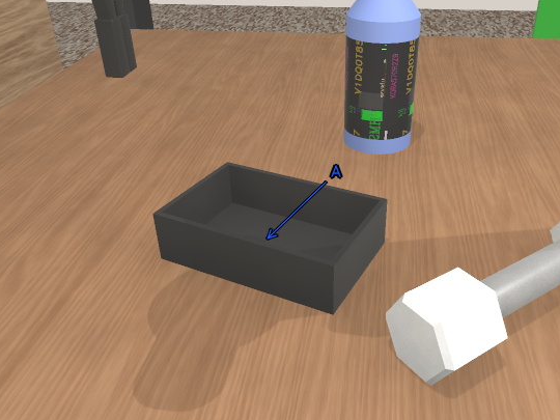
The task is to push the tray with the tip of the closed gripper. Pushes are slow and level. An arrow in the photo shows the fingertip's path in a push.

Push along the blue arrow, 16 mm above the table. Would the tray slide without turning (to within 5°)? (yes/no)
yes
